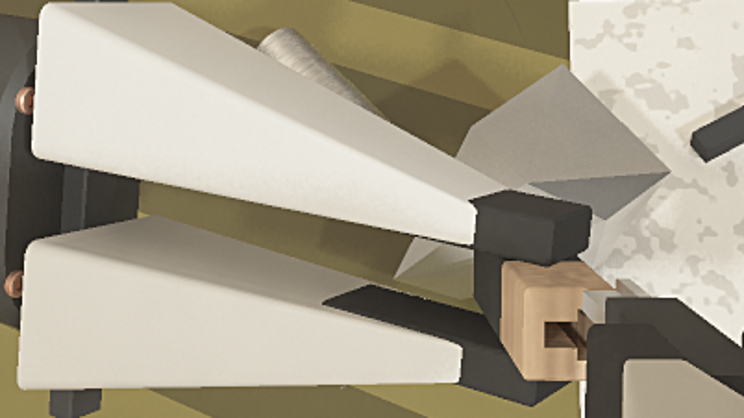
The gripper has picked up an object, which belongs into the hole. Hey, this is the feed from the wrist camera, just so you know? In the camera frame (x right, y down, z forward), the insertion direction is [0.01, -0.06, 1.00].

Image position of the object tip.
(605, 300)
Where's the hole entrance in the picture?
(571, 335)
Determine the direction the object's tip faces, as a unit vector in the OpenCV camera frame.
[0.01, -0.06, 1.00]
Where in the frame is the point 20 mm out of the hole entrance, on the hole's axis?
(610, 382)
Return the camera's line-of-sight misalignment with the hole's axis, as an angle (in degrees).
20 degrees
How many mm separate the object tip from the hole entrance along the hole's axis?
2.0 mm
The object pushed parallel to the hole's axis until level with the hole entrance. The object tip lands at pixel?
(601, 296)
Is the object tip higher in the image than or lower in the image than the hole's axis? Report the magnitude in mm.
Higher, 5.2 mm
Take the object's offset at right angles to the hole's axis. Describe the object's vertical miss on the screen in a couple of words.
Too far up
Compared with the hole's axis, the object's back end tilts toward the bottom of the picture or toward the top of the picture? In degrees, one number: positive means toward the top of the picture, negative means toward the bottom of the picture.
0
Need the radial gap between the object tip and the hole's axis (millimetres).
6.5 mm
